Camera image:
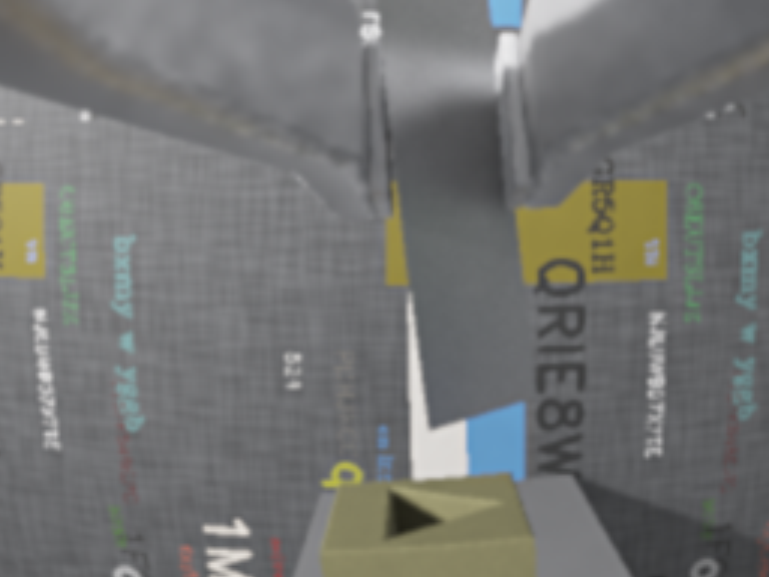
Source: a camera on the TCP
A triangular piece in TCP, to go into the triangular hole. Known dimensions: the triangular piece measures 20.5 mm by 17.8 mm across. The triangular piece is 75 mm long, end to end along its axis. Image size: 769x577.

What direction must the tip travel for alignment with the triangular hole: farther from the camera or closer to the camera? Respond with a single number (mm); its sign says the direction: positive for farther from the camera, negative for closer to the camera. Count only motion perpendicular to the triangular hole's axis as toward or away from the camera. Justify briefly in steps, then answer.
Tip at (464, 407), triangular hole at (425, 508)
Gap along the axis ≈ 18.4 mm
Pushed straight in, it lands at (472, 509)
Its miss has a component of 4.5 px closer to the camera
Scale that way ≈ 2.38 px/mm
Offset = 4.5 / 2.38 = 1.9 mm
Answer: 1.9
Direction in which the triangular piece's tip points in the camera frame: [0.12, 0.99, -0.02]
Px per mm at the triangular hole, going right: 5.9
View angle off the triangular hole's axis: 66°
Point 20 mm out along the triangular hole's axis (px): (415, 398)
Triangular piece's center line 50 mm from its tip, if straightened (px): (443, 96)
